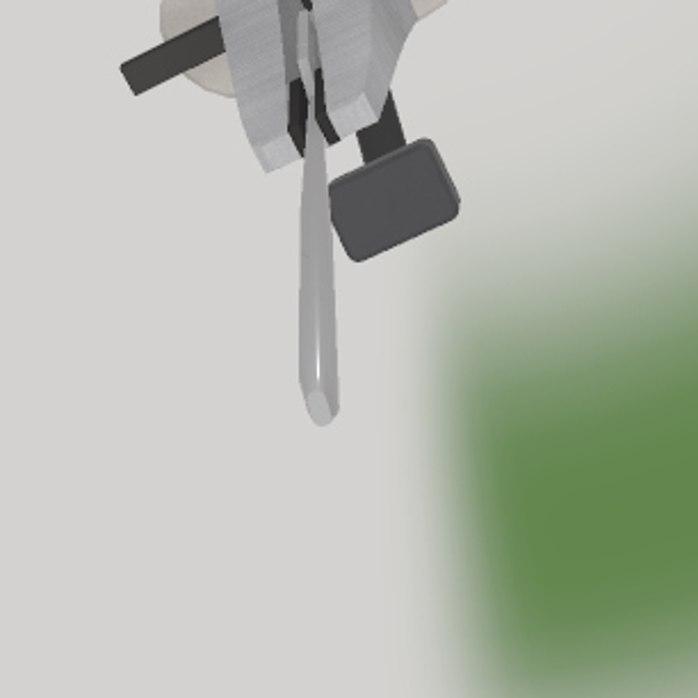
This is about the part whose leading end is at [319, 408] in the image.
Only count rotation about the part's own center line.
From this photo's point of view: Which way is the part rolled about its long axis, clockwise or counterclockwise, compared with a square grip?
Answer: Clockwise

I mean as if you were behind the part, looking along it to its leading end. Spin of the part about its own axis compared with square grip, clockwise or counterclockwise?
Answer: Counterclockwise

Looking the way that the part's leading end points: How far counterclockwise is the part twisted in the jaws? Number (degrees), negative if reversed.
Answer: 11.7

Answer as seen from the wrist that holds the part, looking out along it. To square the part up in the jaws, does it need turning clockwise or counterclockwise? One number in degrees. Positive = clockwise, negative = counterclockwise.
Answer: 11.7
